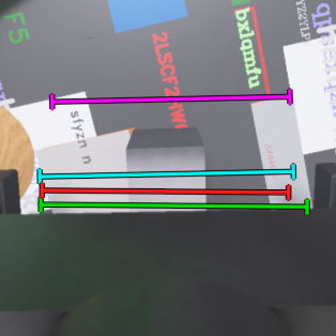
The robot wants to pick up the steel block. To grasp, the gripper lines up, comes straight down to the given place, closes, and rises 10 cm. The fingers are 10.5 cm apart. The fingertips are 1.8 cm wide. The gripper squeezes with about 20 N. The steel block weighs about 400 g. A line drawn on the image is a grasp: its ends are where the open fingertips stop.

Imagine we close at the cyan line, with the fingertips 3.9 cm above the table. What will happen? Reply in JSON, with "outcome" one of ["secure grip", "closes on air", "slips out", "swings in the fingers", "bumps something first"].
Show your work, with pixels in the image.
Open fingertips: [39, 176] and [293, 171]
Way in: clear.
The fingers overlap it by 0.3 cm from their tips.
Width at the pads: 3.1 cm
Once gripped, the pads press on it head-on.
Weight: about 400 g
Center of mass: [166, 178], 0.7 cm horizontally from the middle of where it's gripped
The pads can hold that.
Answer: {"outcome": "secure grip"}
